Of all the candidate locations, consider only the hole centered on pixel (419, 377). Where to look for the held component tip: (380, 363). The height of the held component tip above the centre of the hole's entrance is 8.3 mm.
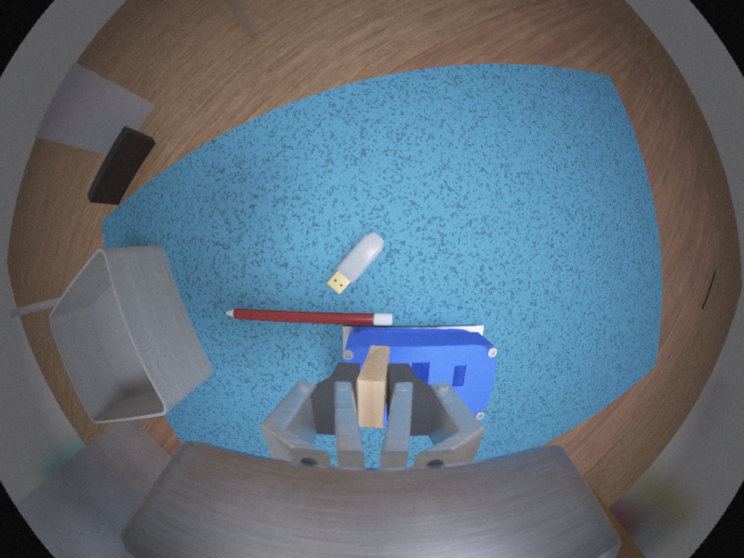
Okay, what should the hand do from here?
Tilt the held component's rear end 4 degrees to the right and 8 degrees further from the camera, pivoting on its tip. Shift the held component 21.7 mm to the right and 19.9 mm further from the camera. Then slide it straight in.
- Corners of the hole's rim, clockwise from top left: (411, 362), (430, 362), (426, 392), (409, 392)
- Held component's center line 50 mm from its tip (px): (370, 402)
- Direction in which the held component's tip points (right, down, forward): [0.10, -0.01, 0.99]
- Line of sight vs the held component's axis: 19 degrees
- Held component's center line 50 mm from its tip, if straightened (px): (381, 414)
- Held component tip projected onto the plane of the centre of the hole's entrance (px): (379, 357)
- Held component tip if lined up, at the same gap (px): (421, 384)
